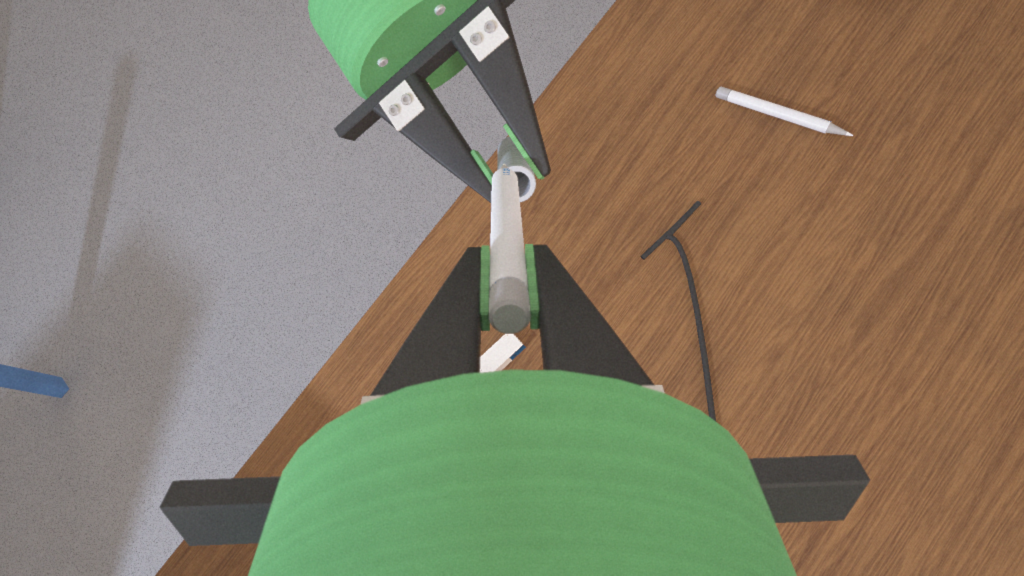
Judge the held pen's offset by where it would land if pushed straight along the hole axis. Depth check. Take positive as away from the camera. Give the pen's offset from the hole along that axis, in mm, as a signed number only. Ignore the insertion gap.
-11.7
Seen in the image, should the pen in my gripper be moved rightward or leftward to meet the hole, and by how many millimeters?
Rightward, 4.9 mm
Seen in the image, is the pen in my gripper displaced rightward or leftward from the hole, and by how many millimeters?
Leftward, 4.9 mm
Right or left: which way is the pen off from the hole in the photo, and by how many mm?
Left, 4.9 mm
